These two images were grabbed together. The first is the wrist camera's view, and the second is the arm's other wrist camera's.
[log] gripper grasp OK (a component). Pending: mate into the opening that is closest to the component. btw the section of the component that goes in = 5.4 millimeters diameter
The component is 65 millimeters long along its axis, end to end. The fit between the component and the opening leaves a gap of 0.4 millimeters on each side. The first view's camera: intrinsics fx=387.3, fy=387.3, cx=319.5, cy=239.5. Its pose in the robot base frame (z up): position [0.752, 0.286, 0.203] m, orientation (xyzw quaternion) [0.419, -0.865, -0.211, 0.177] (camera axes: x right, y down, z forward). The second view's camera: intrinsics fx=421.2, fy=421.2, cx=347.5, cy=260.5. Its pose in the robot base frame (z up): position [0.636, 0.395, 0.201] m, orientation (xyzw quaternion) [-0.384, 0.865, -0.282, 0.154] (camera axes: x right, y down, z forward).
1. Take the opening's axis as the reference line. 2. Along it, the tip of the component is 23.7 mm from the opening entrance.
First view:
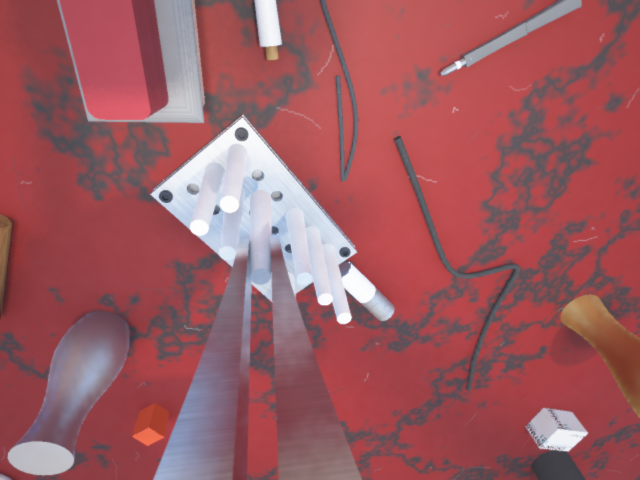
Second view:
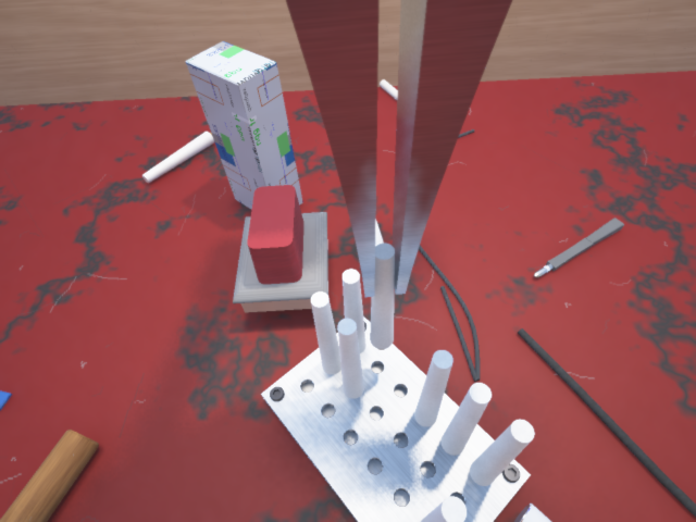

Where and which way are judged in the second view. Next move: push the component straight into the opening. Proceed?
No. Move the component 2 mm left. Then guide it straight in.
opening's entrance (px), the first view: [257, 175]
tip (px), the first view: [260, 194]
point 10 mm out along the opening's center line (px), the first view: [257, 183]
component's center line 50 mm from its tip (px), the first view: [260, 252]
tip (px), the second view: [381, 344]
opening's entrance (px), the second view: [377, 366]
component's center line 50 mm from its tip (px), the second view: [383, 278]
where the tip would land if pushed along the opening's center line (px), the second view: [380, 367]
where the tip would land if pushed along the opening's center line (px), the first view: [260, 176]
